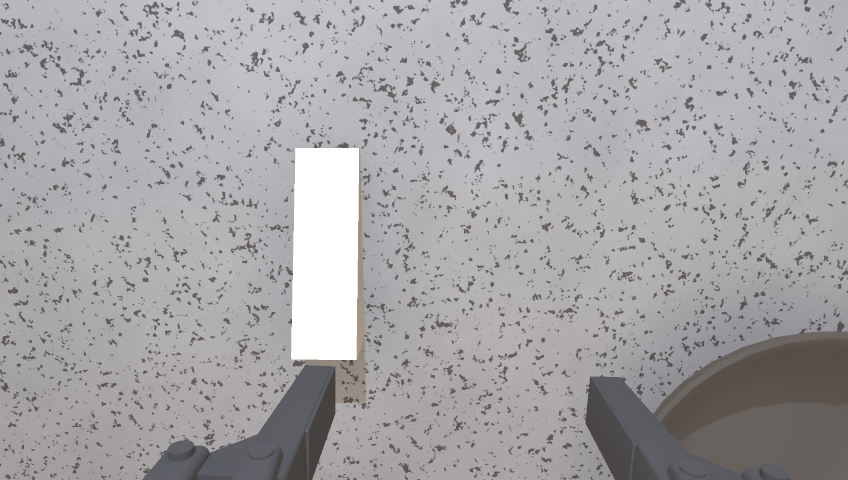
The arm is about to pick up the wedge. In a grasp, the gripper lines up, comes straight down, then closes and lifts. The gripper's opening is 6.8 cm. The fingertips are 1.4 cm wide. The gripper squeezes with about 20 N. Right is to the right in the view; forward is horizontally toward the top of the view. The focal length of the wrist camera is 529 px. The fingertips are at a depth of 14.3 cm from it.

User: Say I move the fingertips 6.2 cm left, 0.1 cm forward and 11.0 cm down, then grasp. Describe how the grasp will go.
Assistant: It's held firmly, and lifts cleanly.

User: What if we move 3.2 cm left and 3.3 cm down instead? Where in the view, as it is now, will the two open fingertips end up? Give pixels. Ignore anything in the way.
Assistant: (258, 342) and (463, 350)

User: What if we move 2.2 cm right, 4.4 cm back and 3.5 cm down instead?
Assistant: (421, 459) and (615, 467)
